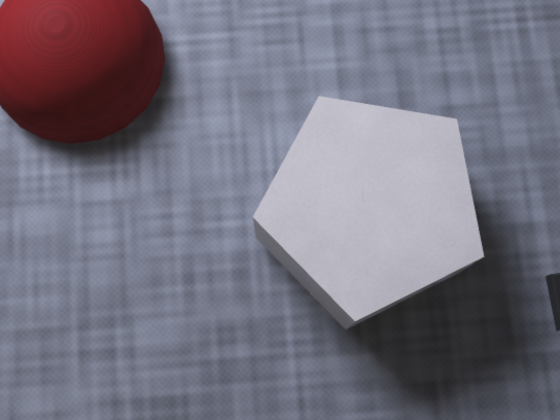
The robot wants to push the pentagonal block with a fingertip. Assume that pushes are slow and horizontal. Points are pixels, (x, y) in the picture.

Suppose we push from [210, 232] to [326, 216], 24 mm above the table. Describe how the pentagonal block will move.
It slides along with almost no turn.
